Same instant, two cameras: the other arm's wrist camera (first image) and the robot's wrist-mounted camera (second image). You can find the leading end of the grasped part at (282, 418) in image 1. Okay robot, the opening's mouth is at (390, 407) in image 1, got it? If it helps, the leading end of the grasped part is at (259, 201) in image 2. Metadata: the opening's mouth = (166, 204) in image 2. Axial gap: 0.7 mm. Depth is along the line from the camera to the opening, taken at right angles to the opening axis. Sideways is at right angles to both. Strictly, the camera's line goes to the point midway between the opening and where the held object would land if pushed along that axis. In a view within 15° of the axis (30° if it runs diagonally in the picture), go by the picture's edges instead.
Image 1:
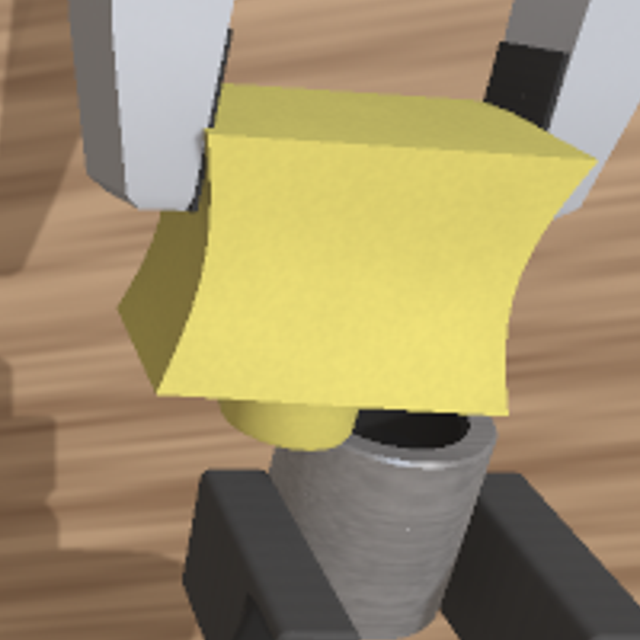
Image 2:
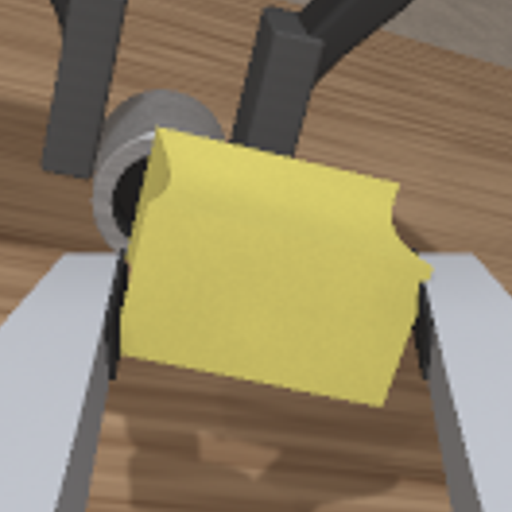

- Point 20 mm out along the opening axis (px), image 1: (438, 240)
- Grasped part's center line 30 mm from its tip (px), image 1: (353, 144)
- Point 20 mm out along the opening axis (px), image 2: (171, 258)
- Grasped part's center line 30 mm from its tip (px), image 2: (270, 299)
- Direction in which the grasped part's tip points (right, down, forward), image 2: [-0.05, -0.45, 0.89]
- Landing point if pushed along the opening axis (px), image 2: (258, 199)
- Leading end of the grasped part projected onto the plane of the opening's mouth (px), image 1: (281, 423)
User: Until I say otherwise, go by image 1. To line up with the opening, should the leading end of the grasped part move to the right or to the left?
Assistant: Right
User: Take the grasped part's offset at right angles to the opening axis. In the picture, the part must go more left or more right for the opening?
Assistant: More right
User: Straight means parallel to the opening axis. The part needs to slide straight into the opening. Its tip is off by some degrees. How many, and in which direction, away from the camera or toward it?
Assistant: 5 degrees, toward the camera.
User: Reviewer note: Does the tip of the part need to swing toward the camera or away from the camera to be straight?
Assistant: The tip needs to swing 5° away from the camera.
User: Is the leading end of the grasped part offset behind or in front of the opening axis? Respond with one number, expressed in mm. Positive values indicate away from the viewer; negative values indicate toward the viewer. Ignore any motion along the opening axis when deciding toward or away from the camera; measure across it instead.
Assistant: -8.8
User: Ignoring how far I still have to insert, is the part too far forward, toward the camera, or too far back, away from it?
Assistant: It's too far forward.
